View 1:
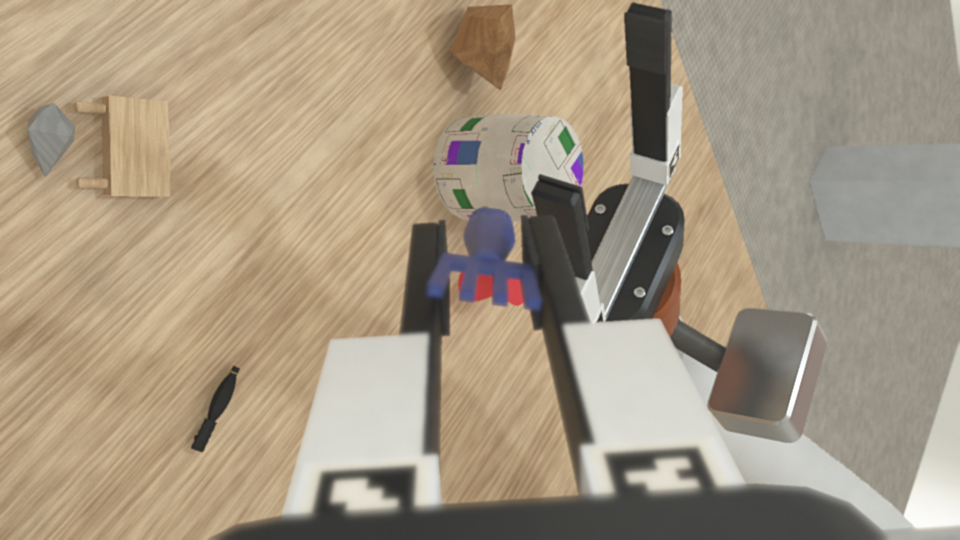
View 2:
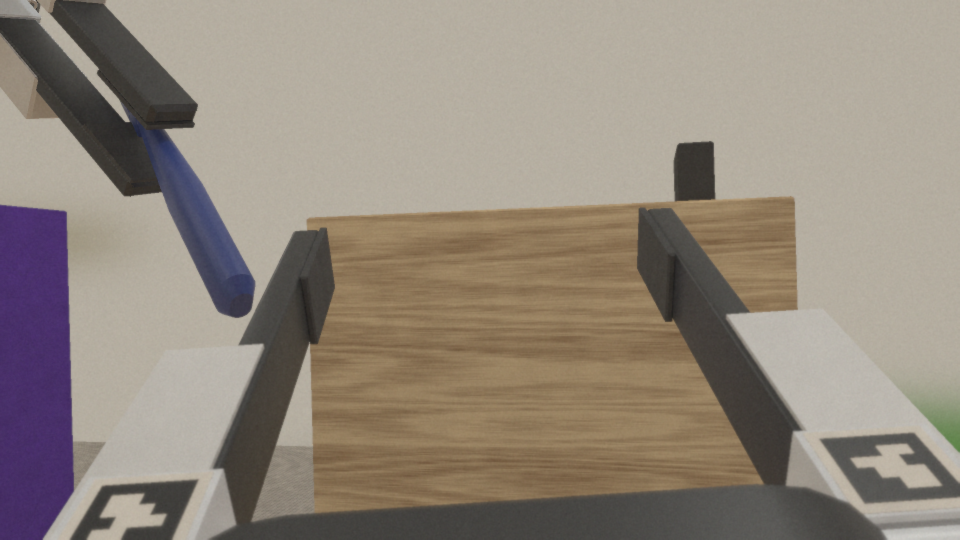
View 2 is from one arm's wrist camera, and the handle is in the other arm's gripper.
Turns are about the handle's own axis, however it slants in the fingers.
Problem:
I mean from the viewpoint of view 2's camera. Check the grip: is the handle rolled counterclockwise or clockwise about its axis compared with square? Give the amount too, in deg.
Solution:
counterclockwise, 11°

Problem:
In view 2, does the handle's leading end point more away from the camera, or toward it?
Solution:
toward

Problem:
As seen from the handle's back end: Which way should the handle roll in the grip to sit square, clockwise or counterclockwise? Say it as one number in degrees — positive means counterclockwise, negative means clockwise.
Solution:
+11

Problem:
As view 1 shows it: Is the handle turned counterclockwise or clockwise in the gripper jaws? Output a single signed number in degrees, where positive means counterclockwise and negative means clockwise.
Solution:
-11

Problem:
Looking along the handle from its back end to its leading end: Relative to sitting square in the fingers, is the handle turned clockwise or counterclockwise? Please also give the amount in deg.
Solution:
clockwise, 11°
